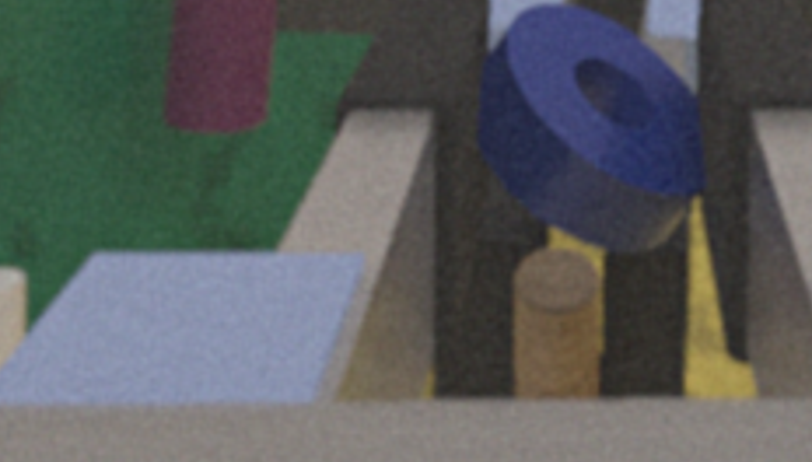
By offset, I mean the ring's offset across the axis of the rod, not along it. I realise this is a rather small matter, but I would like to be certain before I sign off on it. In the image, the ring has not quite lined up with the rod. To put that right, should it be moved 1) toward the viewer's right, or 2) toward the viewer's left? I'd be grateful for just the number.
2
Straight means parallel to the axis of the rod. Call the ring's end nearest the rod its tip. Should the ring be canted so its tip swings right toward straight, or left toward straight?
Right
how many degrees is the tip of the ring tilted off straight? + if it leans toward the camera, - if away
+3.0°
